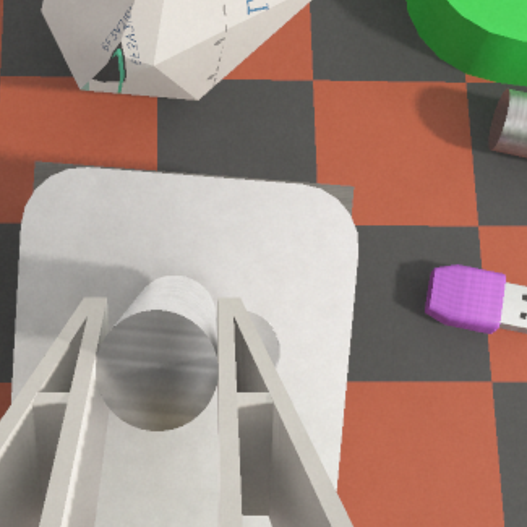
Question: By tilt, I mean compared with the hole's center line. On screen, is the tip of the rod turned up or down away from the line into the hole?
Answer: up
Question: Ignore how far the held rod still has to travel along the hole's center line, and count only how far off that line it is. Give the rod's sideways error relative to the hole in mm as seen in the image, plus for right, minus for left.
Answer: -14 mm
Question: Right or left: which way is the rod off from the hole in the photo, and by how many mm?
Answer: Left, 14 mm
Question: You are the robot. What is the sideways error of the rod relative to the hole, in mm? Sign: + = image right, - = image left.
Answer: -14 mm
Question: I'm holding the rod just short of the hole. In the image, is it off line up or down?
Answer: up
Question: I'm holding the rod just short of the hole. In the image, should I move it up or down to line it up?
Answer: down
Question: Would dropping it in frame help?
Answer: Yes
